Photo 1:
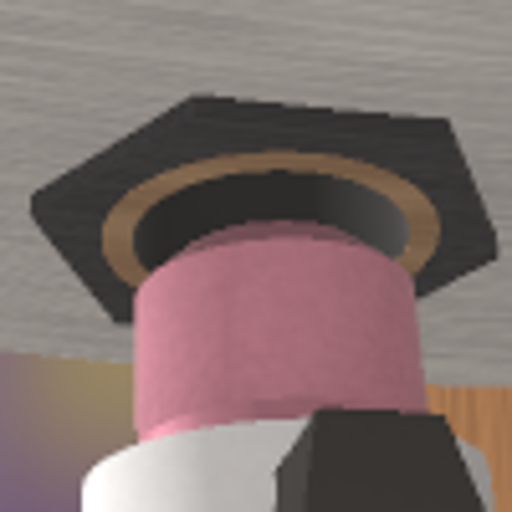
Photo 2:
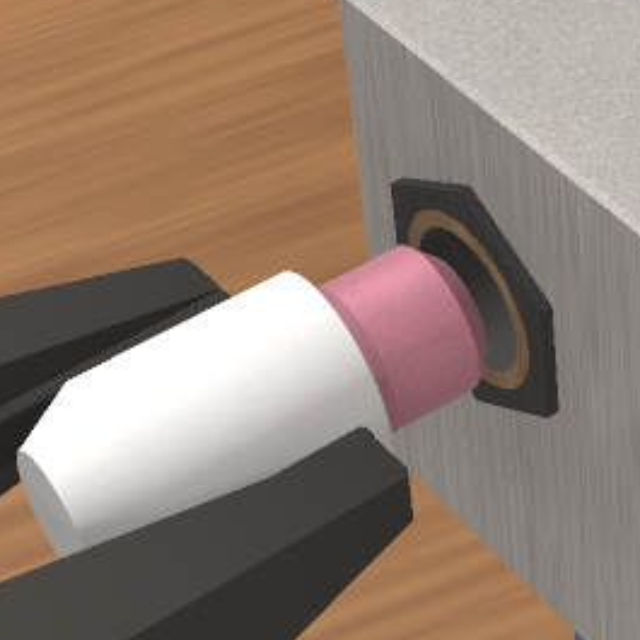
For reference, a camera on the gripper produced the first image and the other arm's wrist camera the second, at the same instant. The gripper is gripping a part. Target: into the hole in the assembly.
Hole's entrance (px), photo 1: (270, 241)
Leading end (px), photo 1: (273, 264)
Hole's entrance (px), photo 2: (467, 299)
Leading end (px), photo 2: (454, 307)
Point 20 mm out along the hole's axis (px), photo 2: (297, 394)
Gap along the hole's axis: 1.6 mm
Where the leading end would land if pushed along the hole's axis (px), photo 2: (468, 300)
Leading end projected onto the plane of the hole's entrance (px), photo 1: (272, 241)
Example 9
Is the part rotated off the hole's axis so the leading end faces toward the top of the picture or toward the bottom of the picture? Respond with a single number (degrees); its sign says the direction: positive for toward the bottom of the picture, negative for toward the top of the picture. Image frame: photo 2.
1.3
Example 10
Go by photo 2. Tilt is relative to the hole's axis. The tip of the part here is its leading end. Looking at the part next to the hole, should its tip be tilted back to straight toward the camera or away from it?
Its tip should be tilted back away from the camera.
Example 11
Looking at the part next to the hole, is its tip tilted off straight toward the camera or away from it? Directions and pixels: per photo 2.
Its tip is tilted off toward the camera.
